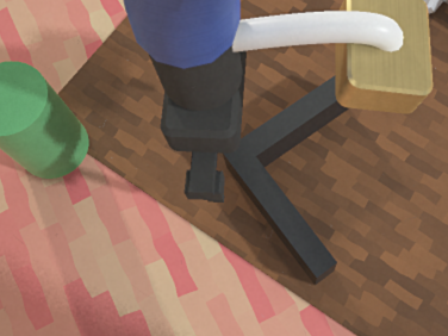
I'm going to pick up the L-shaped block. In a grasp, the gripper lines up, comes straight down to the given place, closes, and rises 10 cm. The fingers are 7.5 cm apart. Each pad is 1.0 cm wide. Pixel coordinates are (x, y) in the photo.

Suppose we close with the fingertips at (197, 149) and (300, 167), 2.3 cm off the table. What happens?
It's held firmly, and lifts cleanly.
